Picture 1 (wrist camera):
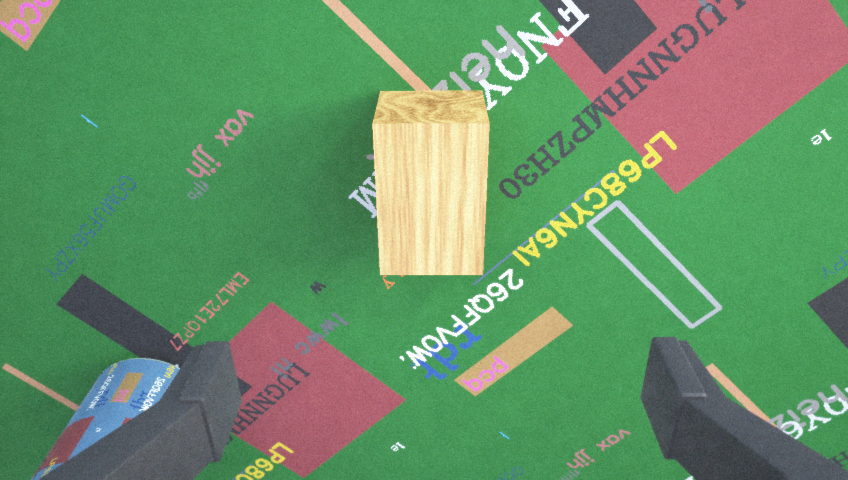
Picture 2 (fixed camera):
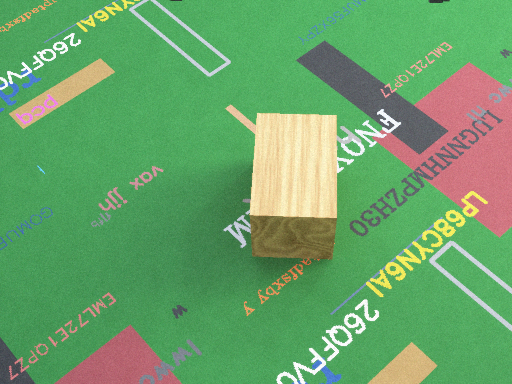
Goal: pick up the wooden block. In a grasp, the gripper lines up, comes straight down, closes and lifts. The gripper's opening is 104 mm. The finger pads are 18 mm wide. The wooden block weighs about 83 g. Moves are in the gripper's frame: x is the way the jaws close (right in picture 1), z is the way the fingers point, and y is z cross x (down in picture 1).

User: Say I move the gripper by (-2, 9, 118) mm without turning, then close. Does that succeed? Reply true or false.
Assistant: true

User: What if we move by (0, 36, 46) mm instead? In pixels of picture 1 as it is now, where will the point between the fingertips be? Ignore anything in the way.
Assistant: (439, 359)

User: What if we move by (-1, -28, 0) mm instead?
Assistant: (433, 276)

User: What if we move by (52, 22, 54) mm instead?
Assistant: (589, 312)

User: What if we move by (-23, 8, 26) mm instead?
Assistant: (361, 331)
